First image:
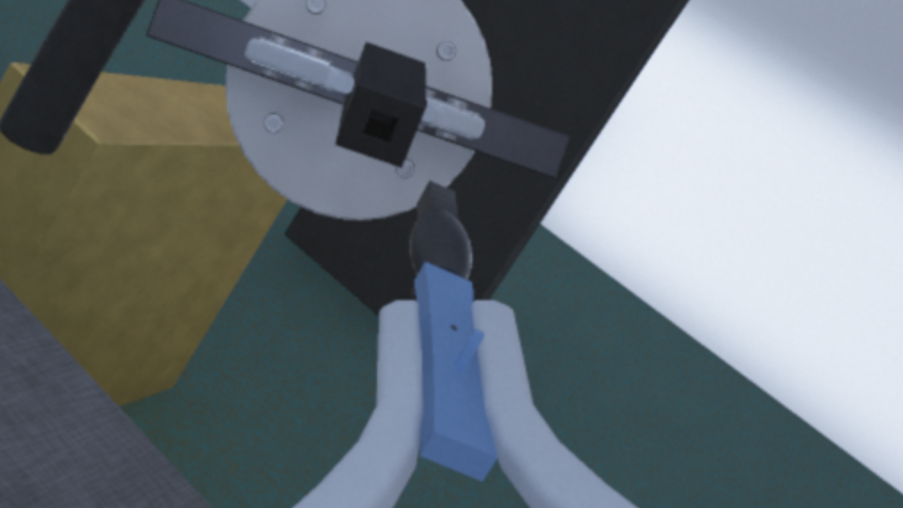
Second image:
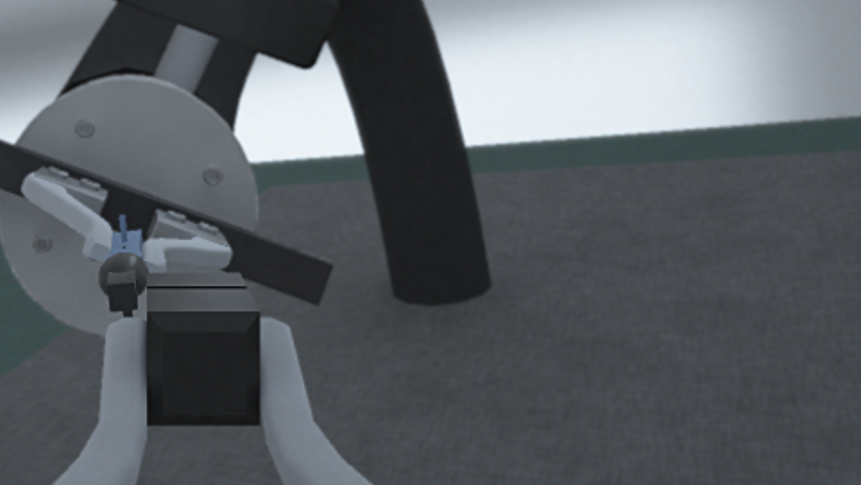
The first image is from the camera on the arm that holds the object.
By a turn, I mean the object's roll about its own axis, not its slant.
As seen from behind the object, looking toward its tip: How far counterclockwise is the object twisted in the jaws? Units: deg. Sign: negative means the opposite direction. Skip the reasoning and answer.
-26

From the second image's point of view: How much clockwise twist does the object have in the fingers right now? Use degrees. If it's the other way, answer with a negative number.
-26
